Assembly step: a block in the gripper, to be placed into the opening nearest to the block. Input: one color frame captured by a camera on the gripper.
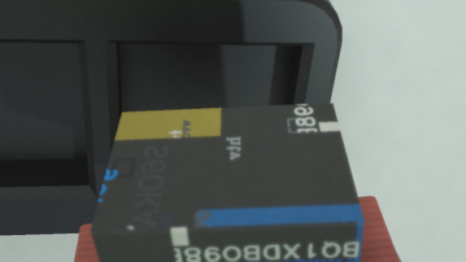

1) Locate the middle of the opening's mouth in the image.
[207, 125]
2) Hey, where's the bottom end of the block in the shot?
[232, 180]
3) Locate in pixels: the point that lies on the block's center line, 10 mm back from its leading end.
[233, 222]
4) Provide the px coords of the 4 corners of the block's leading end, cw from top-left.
[125, 112], [330, 103], [322, 236], [152, 242]
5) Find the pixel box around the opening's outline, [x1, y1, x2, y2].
[115, 48, 304, 190]
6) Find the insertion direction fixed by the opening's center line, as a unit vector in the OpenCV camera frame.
[-0.10, -0.47, 0.88]
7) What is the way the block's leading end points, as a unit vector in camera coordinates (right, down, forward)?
[0.00, -0.52, 0.86]
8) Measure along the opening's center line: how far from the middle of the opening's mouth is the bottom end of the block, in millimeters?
20.2 mm
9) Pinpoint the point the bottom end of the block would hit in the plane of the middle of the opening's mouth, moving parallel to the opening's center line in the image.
[223, 116]
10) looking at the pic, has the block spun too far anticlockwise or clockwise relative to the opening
anticlockwise
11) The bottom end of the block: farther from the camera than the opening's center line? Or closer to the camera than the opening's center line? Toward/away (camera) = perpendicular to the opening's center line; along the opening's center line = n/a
Closer
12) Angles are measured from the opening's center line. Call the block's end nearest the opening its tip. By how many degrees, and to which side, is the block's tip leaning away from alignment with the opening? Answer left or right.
6 degrees, right
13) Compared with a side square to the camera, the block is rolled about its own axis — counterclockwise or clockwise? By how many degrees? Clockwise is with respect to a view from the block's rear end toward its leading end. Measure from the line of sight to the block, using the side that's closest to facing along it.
3° counterclockwise
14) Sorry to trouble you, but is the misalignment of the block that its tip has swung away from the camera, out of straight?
No
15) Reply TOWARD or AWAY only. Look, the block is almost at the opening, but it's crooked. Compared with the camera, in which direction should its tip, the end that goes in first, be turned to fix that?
AWAY
